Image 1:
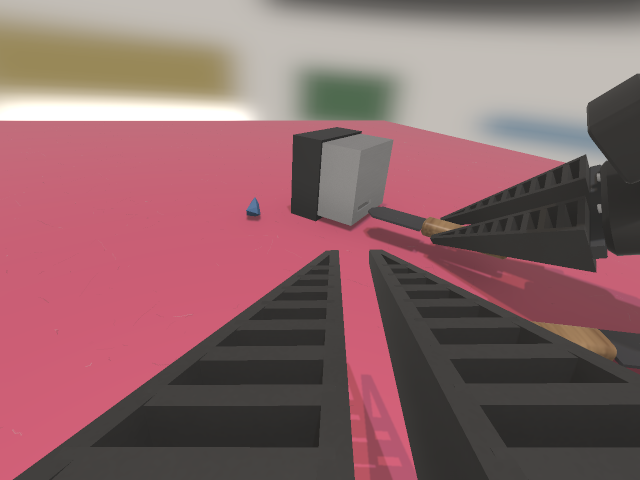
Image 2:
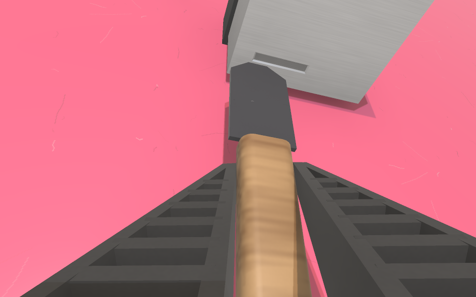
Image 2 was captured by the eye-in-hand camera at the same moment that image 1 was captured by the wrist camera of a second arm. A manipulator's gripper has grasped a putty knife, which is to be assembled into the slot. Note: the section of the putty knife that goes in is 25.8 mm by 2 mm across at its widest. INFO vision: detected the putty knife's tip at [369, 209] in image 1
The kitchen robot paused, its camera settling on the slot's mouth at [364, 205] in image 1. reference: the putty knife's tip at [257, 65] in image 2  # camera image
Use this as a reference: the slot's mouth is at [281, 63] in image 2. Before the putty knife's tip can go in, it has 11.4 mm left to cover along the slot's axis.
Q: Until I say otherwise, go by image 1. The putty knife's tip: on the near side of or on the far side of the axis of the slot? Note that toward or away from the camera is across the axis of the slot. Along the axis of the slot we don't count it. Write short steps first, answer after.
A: Image 1: tip at [369, 209], slot at [364, 205]
Image 2: tip at [257, 65], slot at [281, 63]
Let g be the gap along the axis, d the offset away from image 1's camera, and s the offset downward in image 1
s ≈ 2.6 mm
In image 1 it looks 5.8 mm out along the axis: 0.94 g + 0.35 d = 5.8
In image 2 it looks -10.8 mm across the axis (right is positive): 0.62 d - 0.78 s = -10.8
Solving: g = 11.4 mm, d = -14.1 mm
Answer: Near side
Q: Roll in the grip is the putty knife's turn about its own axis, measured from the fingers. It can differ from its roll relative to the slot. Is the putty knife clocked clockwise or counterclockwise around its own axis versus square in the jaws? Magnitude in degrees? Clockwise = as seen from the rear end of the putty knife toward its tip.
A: 17° clockwise
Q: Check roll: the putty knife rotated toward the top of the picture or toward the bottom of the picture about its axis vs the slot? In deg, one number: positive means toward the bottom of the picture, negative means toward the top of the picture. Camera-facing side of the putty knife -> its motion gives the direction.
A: 0
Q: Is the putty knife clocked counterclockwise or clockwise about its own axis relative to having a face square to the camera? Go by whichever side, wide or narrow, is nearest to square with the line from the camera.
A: Counterclockwise
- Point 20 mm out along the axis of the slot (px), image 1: [383, 210]
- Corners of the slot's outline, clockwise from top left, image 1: [358, 207], [370, 199], [370, 202], [357, 211]
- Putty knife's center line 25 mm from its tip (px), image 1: [396, 217]
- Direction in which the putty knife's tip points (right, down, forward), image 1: [-0.85, -0.30, 0.43]
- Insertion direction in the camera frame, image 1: [-0.85, -0.30, 0.43]
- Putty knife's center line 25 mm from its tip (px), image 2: [259, 100]
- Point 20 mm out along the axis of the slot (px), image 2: [284, 88]
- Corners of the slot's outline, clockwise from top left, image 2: [256, 53], [307, 66], [304, 72], [253, 60]
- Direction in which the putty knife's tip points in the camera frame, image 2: [0.00, -0.75, 0.66]
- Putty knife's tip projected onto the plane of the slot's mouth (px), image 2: [256, 51]
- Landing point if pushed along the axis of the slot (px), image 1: [358, 206]
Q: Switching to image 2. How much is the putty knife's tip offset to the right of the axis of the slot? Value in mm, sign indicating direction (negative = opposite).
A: -11.3
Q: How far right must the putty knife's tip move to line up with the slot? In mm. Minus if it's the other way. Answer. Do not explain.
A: 11.3
